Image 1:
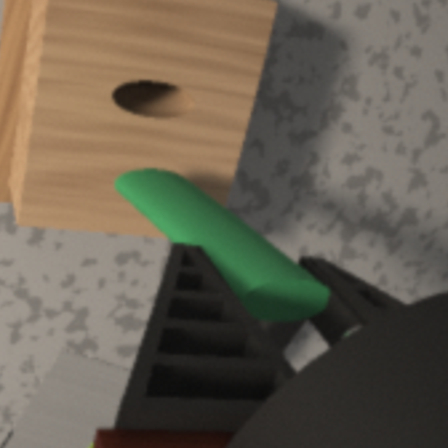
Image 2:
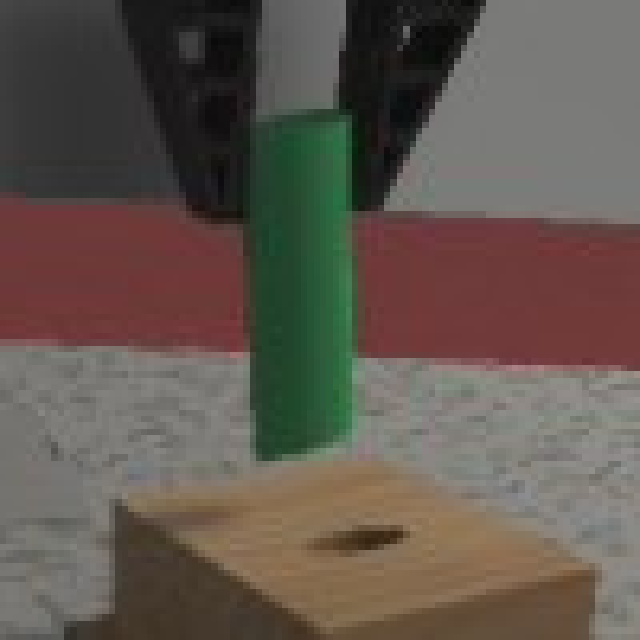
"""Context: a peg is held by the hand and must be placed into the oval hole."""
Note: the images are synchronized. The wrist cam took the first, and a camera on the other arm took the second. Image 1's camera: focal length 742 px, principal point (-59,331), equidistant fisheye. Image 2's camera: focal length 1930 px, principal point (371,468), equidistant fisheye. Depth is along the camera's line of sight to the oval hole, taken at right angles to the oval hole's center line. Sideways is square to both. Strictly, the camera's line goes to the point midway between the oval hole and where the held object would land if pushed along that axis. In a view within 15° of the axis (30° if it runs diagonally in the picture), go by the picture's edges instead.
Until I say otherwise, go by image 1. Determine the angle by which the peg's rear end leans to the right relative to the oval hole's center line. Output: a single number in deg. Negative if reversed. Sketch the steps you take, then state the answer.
Tip at (152,185)
50 mm back along its center line: (257,273)
If it were straight, that would be at (212,301)
The difference has a component of 52.7 px to the right
At about 5.09 px/mm, that's 52.7 / 5.09 = 10.4 mm
Its rear end leans asin(10.4 / 50) = 12° that way, so its tip points to the left
So: 12
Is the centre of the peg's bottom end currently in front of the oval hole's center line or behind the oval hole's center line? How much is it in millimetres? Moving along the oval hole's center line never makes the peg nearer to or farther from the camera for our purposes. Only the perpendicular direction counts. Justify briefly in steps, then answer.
Image 1: tip at (152,185), oval hole at (154,99)
Image 2: tip at (303,440), oval hole at (355,540)
Let g be the gap along the axis, d the offset away from image 1's camera, and s the offset to the right in image 1
s ≈ -12.0 mm
In image 1 it looks 16.8 mm out along the axis: 0.42 g + 0.91 d + 0.07 s = 16.8
In image 2 it looks 17.8 mm out along the axis: 0.93 g + 0.08 d - 0.35 s = 17.8
Solving: g = 13.5 mm, d = 13.2 mm
So: behind, 13.2 mm
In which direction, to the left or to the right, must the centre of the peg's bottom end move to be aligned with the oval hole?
right
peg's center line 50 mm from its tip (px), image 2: (296,184)
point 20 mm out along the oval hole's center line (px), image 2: (360,433)
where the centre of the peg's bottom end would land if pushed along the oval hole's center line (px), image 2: (300,510)
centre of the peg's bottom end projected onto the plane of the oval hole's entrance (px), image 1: (140,162)
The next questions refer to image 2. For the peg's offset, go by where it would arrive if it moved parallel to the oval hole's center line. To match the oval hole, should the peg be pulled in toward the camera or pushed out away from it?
Pulled in
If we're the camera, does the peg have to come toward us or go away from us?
toward us
